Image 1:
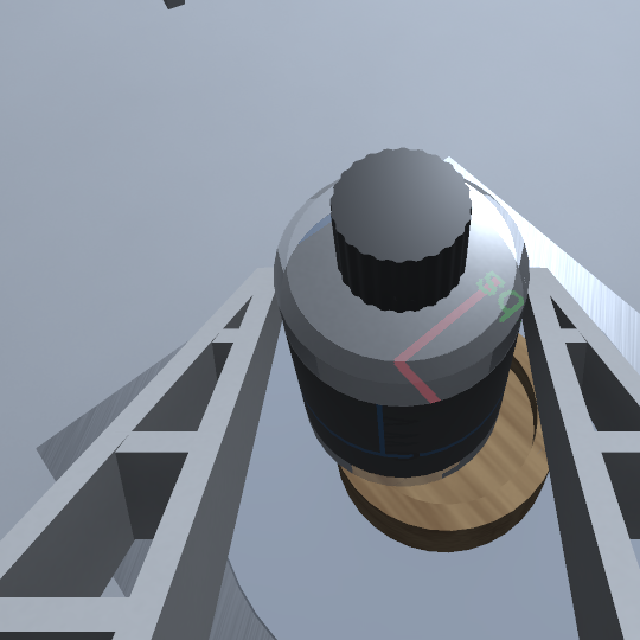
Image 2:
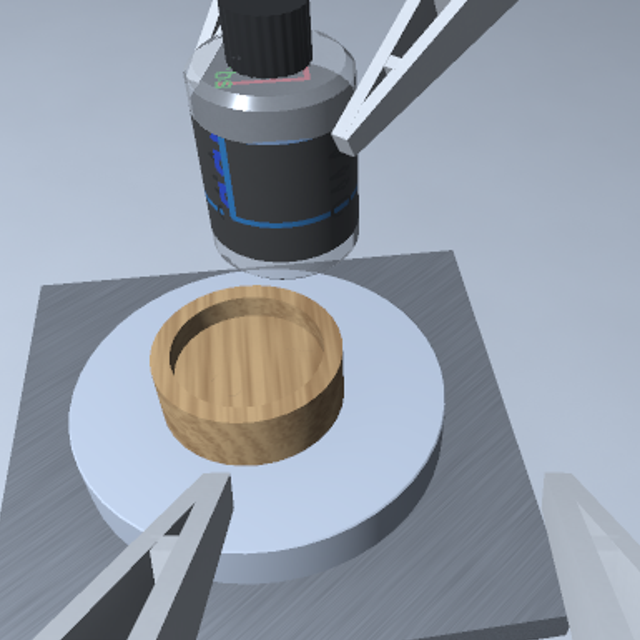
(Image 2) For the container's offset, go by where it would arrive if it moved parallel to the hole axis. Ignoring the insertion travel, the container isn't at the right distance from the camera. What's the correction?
Bring it closer to the camera.
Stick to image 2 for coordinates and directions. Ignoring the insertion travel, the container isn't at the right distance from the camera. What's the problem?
It's too far from the camera.
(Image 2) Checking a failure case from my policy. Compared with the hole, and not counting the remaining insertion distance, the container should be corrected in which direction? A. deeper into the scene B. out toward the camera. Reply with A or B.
B
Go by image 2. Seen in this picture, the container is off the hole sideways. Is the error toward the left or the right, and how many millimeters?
Toward the right, 14 mm
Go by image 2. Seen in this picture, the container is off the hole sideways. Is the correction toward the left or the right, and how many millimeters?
Toward the left, 14 mm
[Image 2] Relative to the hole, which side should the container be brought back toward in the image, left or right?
Left
